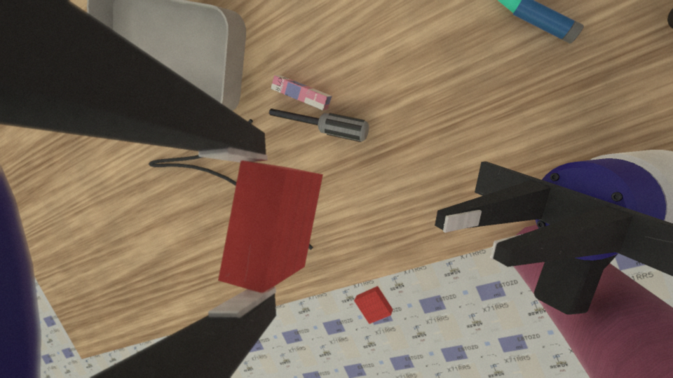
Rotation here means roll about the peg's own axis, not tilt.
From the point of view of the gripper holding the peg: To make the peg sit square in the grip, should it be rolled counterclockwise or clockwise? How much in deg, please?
15.5° counterclockwise

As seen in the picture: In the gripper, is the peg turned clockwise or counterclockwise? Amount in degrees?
15.5° clockwise
